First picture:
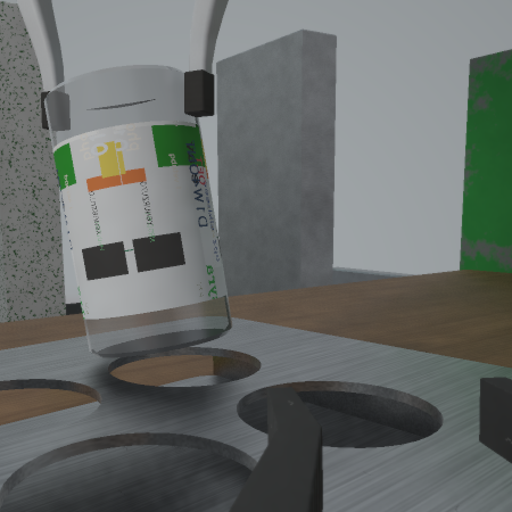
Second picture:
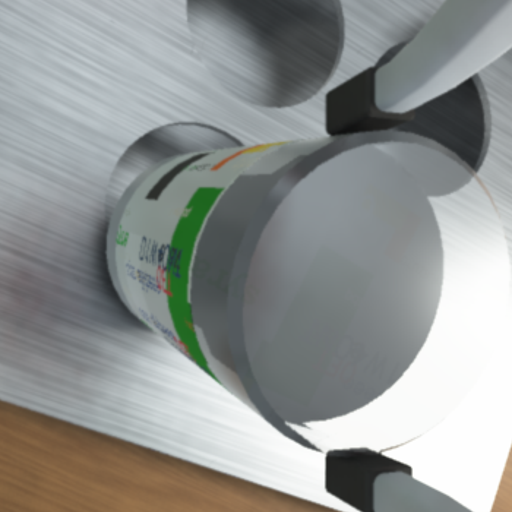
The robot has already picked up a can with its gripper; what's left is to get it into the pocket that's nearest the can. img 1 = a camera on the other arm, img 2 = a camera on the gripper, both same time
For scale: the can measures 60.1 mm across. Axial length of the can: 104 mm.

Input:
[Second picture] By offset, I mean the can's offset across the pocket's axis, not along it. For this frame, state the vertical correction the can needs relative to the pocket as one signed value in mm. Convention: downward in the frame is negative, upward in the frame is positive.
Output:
+11 mm

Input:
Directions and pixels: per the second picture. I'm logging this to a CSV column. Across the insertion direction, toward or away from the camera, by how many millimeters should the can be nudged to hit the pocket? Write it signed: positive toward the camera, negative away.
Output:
-6

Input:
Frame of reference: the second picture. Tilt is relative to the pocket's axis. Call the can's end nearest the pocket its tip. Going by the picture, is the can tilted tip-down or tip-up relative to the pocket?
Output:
tip-up
